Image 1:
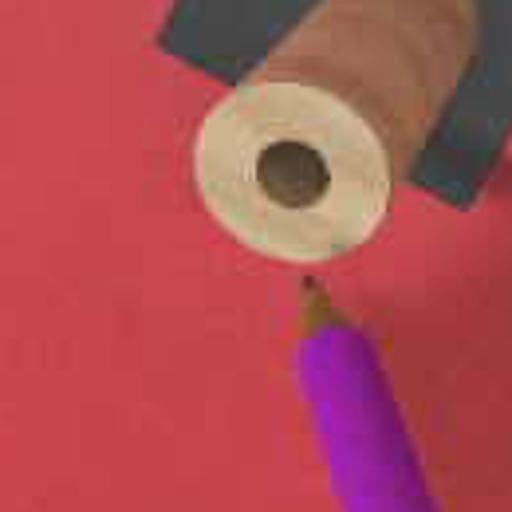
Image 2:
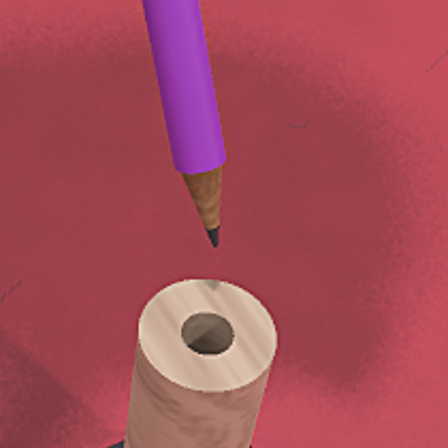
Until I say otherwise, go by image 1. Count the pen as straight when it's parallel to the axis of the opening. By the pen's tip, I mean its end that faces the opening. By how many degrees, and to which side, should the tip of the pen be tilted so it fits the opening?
24° to the right

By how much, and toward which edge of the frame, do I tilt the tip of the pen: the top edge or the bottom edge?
12° toward the bottom edge

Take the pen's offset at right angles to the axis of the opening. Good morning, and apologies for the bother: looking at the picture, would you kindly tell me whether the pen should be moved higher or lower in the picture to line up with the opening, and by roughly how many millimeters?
Higher, by 6.6 mm

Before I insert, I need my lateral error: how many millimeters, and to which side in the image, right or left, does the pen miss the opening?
3.6 mm, right

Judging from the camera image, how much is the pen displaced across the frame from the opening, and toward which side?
3.6 mm toward the right
